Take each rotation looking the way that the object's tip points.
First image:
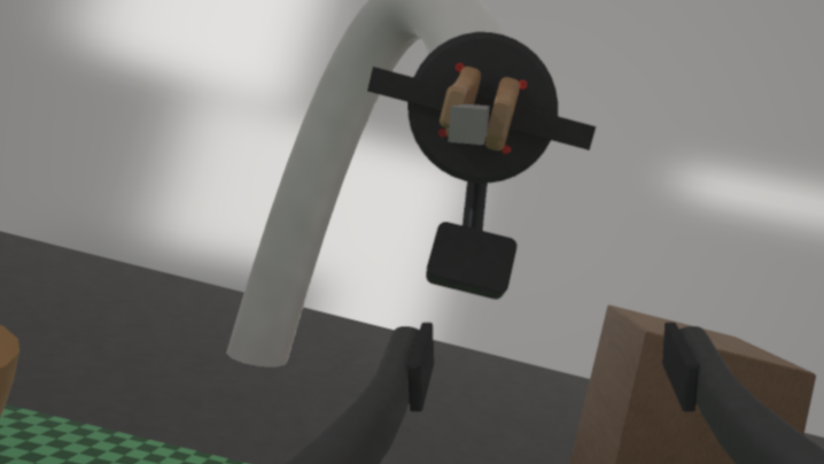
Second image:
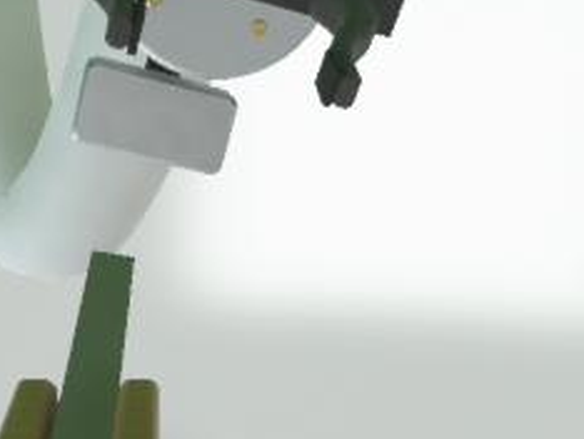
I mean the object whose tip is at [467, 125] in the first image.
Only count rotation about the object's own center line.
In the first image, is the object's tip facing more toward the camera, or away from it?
Toward
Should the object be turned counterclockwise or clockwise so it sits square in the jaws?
Counterclockwise
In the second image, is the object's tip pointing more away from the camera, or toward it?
Away
